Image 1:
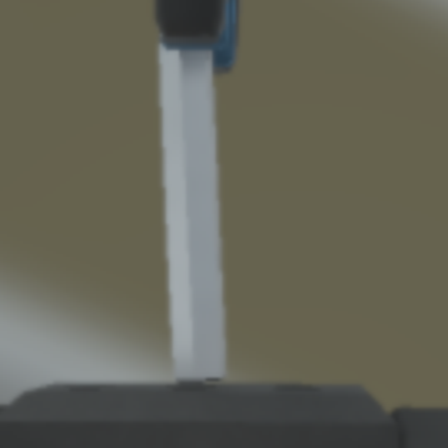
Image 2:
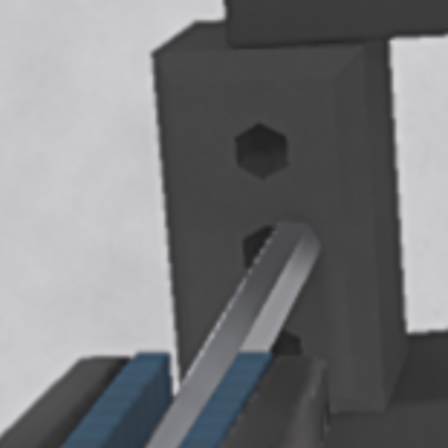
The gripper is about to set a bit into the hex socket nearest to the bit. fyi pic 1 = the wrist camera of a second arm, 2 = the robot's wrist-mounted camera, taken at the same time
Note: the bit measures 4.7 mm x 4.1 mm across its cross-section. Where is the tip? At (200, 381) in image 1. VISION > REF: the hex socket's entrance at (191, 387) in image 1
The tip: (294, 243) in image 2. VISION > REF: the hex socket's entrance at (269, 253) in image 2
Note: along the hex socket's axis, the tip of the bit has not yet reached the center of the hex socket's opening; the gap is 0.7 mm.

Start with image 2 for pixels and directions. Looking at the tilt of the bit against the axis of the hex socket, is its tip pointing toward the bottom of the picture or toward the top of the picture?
up

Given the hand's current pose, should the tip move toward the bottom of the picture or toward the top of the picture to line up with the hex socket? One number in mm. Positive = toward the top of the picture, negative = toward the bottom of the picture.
-1

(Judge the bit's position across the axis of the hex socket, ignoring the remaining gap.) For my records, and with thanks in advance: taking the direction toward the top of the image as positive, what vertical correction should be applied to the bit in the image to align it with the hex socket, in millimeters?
-1 mm

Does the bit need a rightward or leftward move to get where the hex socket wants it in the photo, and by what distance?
Leftward, 2 mm

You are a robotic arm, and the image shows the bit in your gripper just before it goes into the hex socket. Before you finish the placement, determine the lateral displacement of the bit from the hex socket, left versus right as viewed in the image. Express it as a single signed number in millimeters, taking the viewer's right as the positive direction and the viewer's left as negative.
+2 mm

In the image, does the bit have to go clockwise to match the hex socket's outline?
Yes.
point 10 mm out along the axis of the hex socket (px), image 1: (191, 273)
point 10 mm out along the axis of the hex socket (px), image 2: (239, 295)
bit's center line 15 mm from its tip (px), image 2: (253, 318)
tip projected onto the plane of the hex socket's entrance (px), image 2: (296, 240)
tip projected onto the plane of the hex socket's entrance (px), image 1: (200, 389)

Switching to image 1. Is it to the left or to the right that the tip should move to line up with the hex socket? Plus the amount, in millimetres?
left, 1 mm

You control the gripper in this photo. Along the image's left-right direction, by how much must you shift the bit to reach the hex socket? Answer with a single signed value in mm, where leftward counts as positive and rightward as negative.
+1 mm
